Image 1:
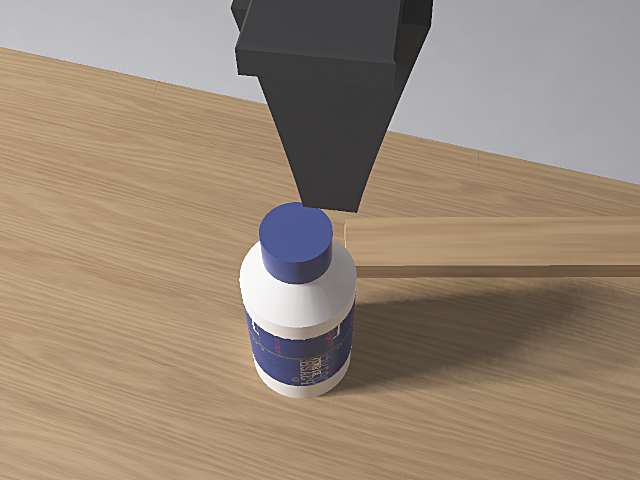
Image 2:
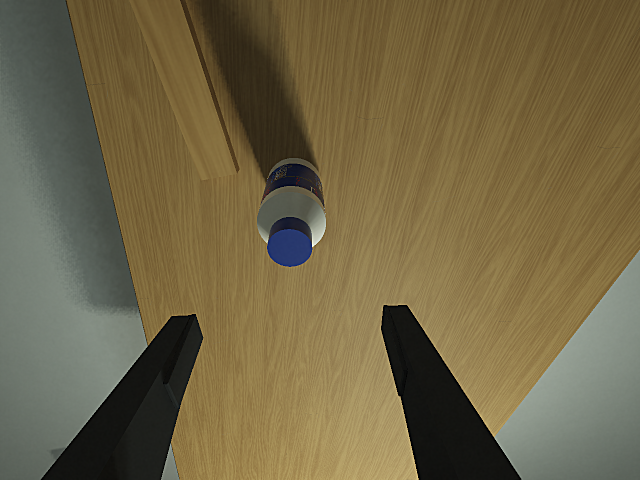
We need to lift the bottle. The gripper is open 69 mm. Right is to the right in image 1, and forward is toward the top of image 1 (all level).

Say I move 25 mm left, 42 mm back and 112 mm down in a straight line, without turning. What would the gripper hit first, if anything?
The bottle
